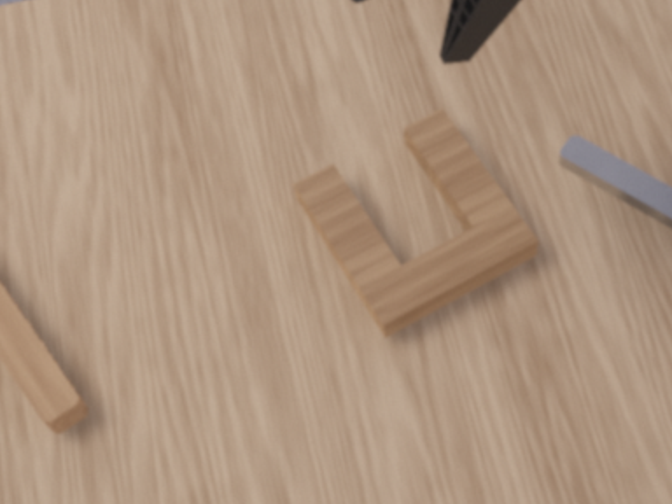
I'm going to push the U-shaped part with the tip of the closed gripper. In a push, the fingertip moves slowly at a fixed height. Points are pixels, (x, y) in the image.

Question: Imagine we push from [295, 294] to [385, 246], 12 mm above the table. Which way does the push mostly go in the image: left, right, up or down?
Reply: right

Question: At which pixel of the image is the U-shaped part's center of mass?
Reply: [420, 228]

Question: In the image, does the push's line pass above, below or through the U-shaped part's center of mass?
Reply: Through it

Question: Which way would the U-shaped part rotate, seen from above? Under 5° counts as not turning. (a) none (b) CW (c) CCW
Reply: a
